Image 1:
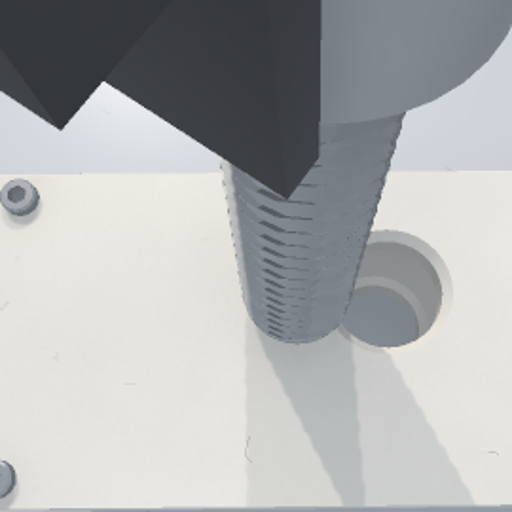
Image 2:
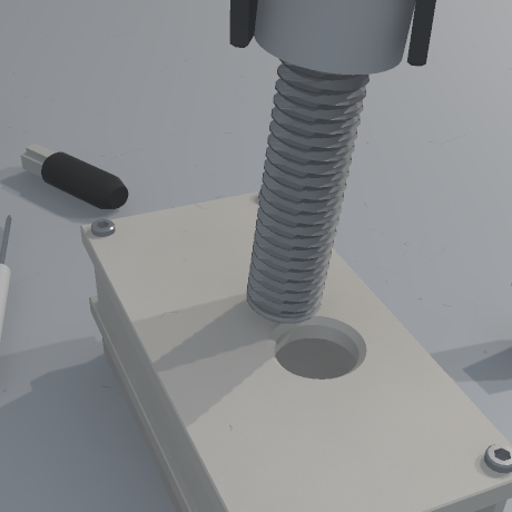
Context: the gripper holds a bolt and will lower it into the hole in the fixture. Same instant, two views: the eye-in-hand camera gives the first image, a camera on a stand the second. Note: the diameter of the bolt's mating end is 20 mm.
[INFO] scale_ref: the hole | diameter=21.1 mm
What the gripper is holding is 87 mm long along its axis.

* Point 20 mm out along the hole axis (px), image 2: (323, 279)
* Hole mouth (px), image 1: (388, 290)
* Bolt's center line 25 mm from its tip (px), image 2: (297, 219)
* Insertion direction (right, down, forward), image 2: [-0.03, 0.78, 0.63]
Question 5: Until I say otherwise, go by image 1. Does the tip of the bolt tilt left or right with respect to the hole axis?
Left
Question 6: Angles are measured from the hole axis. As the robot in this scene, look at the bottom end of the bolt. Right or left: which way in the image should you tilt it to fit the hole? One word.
right
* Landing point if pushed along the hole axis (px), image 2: (282, 308)
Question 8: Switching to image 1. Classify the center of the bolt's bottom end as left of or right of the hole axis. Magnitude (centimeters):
Left, 1.66 cm
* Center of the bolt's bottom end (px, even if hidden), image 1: (297, 294)
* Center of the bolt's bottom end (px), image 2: (283, 301)
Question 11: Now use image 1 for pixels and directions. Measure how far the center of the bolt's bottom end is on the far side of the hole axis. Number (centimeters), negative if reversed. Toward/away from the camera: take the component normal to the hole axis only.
-0.40
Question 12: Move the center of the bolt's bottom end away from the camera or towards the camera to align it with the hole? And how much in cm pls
Away, 0.40 cm
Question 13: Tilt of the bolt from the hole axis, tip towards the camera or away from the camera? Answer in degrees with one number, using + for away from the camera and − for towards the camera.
-5
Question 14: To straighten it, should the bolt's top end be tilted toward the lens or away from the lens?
Toward the lens, 5 degrees.
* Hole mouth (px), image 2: (317, 346)
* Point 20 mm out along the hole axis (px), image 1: (403, 249)
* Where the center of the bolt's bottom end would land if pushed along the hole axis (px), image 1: (297, 298)
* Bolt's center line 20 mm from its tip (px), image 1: (300, 244)
